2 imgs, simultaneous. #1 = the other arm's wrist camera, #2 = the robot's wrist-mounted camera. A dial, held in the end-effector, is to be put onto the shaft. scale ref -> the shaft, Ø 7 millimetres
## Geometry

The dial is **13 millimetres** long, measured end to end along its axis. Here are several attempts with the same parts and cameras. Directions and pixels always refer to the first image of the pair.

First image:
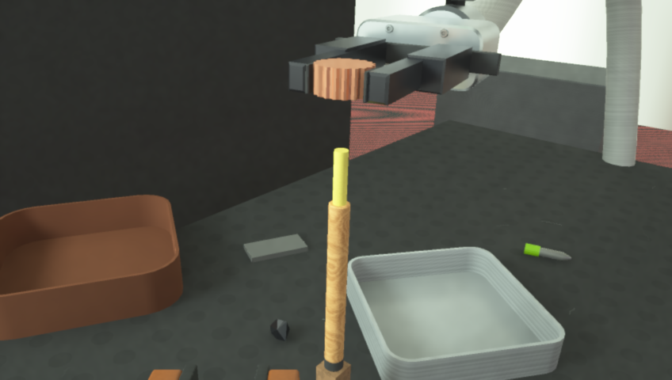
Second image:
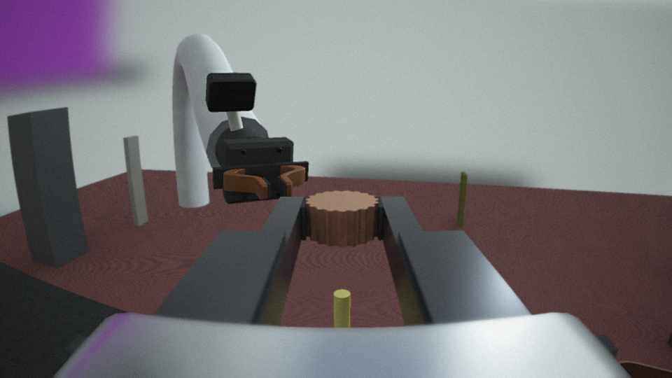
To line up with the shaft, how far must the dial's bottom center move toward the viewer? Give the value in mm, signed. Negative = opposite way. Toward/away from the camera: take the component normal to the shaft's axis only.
0.0
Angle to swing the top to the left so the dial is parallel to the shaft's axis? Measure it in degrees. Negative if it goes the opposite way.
0
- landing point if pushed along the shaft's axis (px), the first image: (341, 150)

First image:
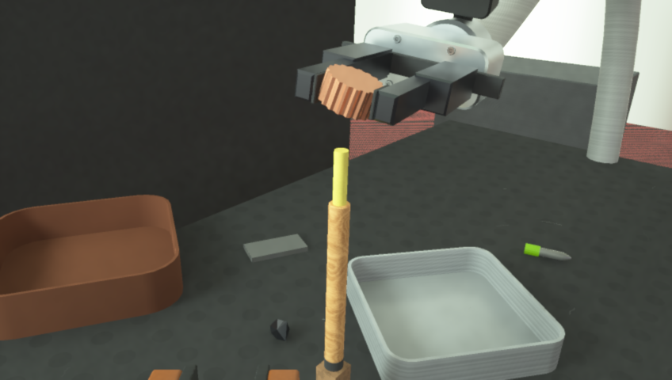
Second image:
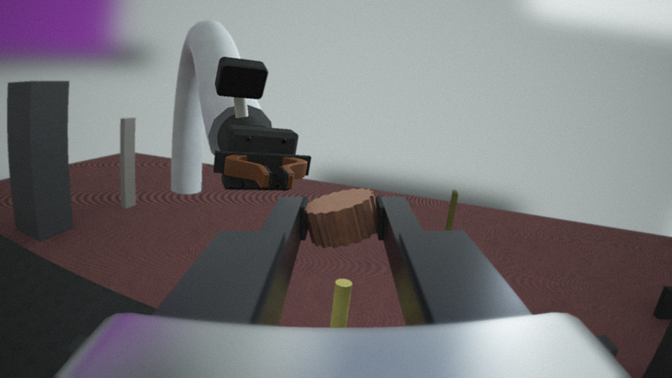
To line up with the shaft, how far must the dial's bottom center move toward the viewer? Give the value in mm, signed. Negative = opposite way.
-0.7
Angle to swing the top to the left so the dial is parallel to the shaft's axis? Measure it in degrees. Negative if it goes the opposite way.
18
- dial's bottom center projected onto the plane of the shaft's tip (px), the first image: (344, 150)

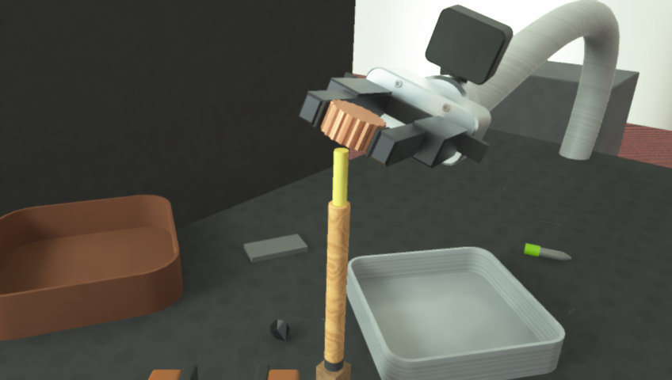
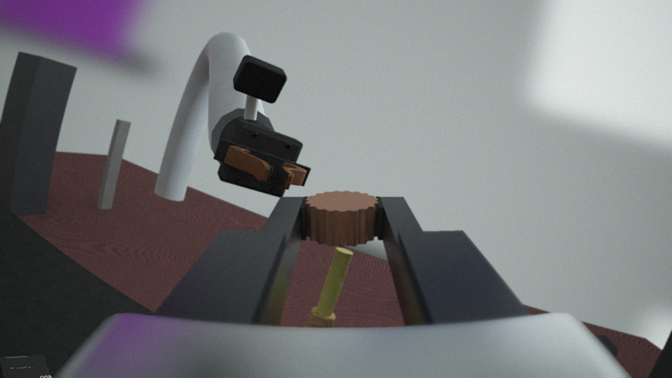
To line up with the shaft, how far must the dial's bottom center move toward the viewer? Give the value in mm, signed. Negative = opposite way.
-1.5
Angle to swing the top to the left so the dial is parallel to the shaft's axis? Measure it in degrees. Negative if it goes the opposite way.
21
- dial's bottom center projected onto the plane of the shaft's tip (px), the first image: (347, 151)
